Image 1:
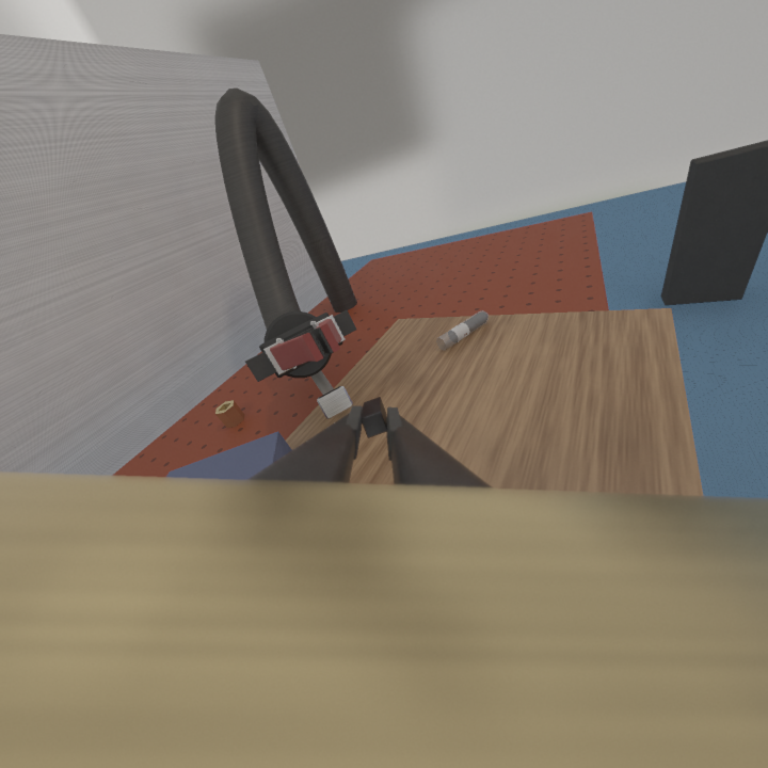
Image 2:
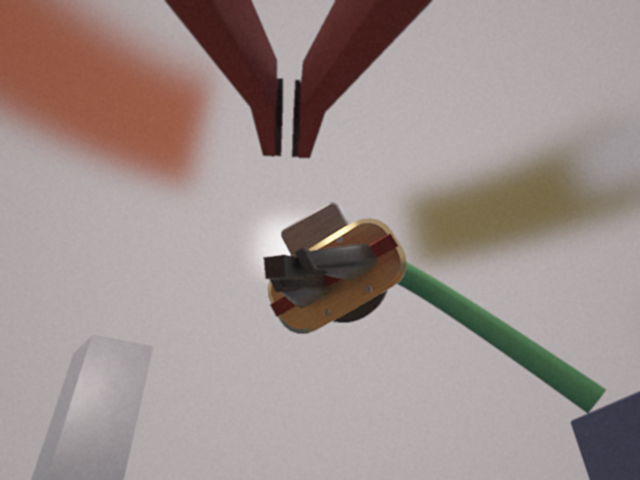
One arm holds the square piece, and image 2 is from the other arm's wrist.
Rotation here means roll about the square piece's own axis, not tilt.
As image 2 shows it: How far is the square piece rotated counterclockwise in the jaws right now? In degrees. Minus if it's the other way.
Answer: -23
